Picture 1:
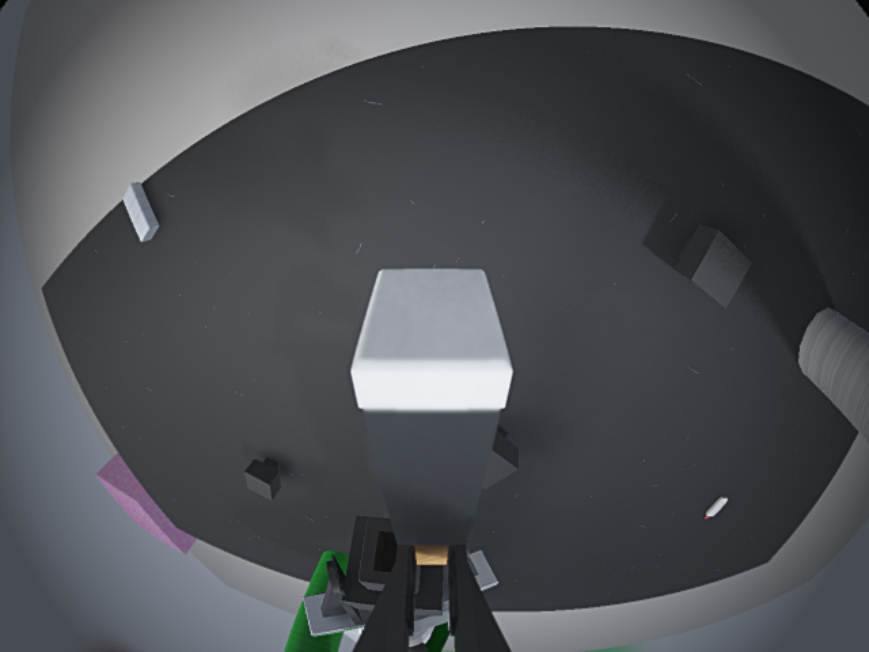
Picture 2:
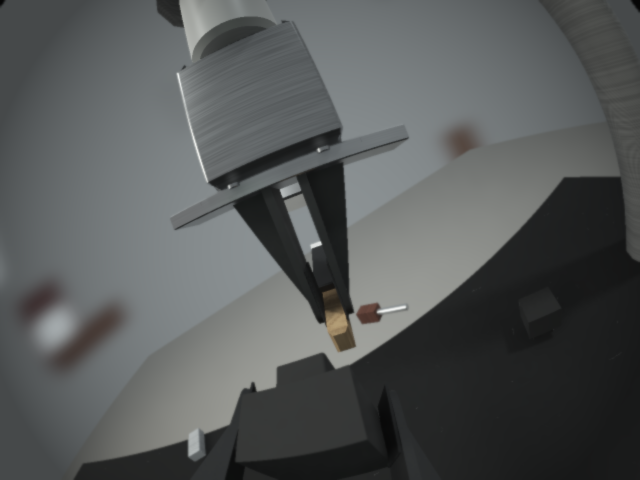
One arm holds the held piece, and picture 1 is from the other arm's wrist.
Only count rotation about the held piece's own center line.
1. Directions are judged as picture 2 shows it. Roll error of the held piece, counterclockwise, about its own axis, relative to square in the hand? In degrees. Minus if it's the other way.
23

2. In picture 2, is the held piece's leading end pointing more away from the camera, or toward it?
Away

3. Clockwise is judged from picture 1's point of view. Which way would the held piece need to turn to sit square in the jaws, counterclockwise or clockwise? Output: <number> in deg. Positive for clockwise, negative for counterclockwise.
-23

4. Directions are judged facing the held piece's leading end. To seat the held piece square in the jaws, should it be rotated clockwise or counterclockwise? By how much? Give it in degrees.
Counterclockwise, 23°

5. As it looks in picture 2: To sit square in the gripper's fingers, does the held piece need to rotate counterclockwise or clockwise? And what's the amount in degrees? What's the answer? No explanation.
Clockwise, 23°

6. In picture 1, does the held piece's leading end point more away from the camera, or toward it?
Toward
